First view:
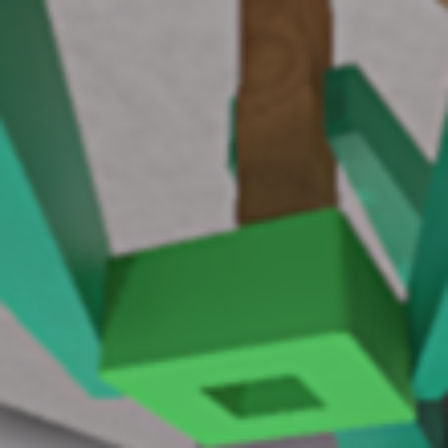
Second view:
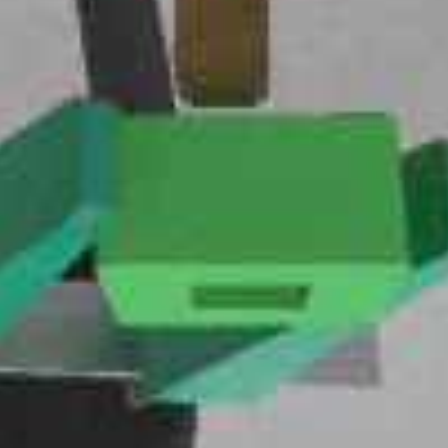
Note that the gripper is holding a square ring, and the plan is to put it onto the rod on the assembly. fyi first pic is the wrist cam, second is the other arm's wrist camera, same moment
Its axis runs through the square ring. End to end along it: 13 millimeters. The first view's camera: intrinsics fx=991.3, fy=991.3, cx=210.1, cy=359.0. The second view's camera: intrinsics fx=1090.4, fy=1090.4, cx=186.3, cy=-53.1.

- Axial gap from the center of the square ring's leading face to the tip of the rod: 5.8 mm
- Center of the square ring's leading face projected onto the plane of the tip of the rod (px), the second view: [244, 103]
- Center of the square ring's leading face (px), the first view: [263, 285]
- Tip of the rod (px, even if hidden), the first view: [288, 245]
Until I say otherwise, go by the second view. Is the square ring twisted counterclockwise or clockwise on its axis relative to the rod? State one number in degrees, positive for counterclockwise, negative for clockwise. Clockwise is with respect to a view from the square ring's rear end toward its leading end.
-1
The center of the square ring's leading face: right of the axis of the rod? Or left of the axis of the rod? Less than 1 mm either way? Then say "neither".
Right
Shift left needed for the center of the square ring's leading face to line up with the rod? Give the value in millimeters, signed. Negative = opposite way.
+2.1
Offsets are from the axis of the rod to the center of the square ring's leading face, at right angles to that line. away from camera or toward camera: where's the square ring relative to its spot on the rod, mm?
away from camera, 2.2 mm
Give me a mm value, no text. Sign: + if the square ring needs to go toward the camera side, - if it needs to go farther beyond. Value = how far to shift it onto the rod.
2.2
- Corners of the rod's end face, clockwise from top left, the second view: [189, 86], [255, 85], [254, 106], [192, 107]
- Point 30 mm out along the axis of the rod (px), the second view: [227, 426]
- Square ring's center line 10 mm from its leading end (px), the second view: [248, 263]
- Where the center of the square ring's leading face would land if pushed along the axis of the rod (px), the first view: [264, 240]
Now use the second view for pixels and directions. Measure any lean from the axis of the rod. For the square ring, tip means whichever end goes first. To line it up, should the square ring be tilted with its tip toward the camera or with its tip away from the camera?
Tilt it 2° with its tip toward the camera.
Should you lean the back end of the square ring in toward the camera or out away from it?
away
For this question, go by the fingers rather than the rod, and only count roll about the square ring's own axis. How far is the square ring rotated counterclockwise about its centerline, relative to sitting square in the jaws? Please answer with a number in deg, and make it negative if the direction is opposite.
+21
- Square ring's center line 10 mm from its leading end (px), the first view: [264, 370]
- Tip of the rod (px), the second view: [222, 96]
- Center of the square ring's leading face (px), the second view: [245, 160]
